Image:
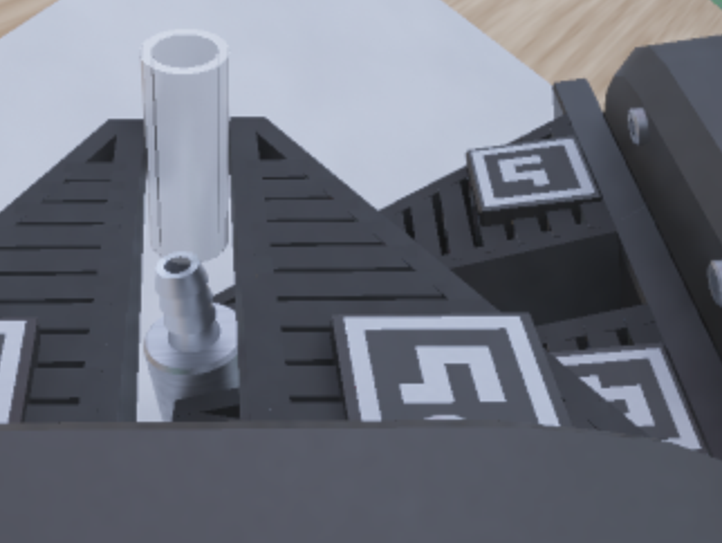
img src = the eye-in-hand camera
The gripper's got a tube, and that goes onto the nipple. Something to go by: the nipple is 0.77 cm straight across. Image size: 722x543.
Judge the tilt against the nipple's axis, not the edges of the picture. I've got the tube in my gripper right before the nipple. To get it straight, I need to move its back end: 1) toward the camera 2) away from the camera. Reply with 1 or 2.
2
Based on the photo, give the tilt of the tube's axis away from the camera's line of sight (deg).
49.8°
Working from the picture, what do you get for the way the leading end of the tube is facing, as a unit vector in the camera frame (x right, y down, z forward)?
[0.03, 0.84, 0.55]
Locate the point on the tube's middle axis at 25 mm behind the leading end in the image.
[185, 81]
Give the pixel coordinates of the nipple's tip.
[177, 264]
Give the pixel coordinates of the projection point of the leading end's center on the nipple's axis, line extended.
[172, 242]
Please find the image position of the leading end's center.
[189, 239]
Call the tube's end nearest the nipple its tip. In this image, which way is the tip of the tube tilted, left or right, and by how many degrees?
Left, 8.8 degrees
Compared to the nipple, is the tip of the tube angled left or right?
Left.
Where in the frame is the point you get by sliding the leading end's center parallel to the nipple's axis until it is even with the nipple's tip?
[194, 261]
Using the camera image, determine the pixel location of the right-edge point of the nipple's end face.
[198, 259]
